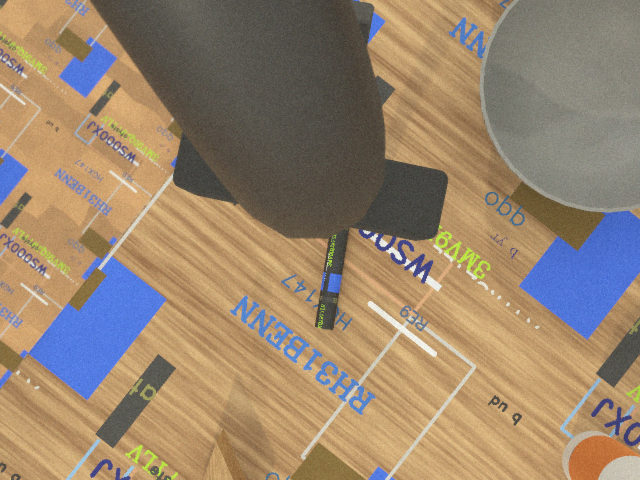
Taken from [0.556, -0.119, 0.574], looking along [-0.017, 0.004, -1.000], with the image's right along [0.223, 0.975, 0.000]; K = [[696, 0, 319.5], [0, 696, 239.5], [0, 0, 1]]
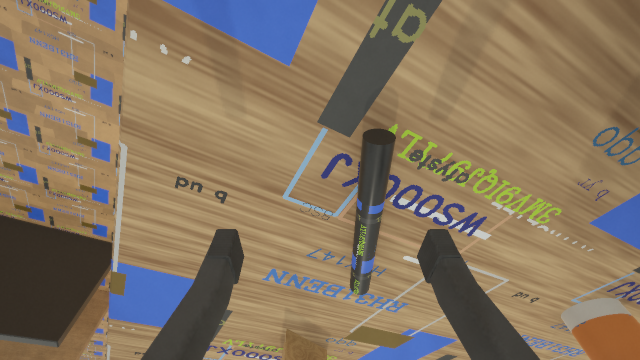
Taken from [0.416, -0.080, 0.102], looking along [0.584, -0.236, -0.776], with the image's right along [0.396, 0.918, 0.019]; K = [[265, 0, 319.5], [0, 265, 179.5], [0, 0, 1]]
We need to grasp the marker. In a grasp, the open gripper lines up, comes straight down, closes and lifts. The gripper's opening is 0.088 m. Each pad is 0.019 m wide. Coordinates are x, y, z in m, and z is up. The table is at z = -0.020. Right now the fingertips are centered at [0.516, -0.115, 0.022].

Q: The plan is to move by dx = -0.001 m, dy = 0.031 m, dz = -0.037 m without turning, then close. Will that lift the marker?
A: Yes.
